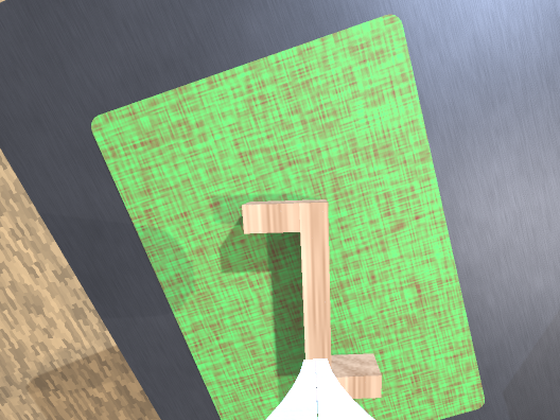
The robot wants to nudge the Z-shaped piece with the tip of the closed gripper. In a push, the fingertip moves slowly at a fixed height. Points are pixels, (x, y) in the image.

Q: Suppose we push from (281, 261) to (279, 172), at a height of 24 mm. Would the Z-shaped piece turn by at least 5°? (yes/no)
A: yes
